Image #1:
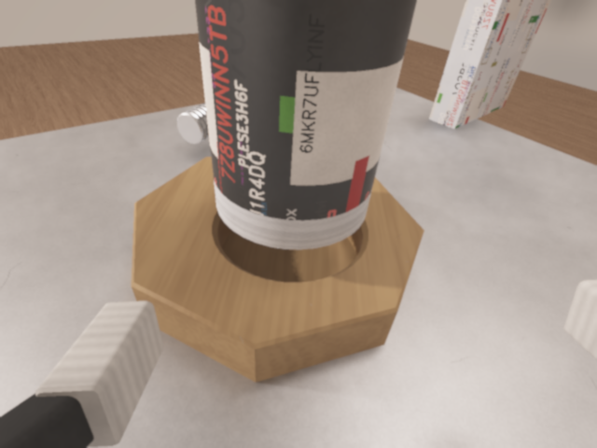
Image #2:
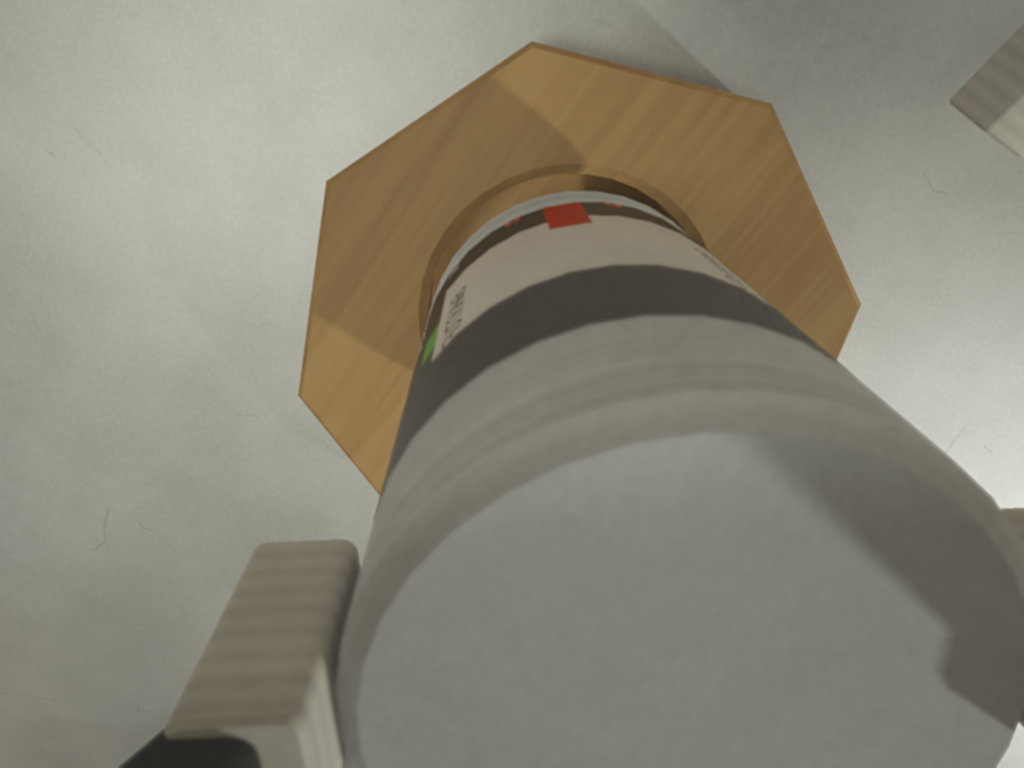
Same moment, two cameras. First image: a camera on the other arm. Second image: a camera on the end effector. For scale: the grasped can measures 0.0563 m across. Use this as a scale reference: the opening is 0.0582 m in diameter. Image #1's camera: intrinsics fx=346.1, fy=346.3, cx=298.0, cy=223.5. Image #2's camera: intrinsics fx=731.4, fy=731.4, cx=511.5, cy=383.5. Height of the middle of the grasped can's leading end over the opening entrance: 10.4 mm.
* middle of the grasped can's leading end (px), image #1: [292, 202]
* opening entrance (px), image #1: [291, 223]
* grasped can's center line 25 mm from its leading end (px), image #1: [295, 142]
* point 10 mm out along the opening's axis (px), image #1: [292, 203]
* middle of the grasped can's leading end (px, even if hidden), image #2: [574, 337]
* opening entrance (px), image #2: [568, 319]
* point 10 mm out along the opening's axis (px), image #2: [573, 335]
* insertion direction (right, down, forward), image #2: [-0.02, -0.39, 0.92]
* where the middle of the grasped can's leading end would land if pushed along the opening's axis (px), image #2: [569, 320]
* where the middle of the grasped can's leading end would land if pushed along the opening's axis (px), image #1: [290, 223]
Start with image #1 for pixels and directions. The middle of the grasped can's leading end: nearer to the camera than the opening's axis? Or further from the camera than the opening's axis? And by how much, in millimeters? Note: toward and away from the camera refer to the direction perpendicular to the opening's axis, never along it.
0 mm
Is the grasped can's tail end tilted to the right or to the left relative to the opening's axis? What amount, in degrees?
0.0°
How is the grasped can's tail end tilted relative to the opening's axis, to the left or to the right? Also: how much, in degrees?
0.0°
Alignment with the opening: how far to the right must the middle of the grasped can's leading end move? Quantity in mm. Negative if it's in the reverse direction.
0
